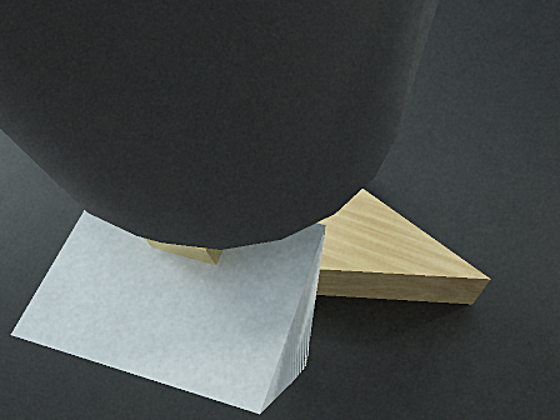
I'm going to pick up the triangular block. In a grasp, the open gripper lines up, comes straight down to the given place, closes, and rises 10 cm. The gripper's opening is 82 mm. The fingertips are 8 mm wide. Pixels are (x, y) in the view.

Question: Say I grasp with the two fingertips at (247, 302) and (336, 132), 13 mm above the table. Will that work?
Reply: No.
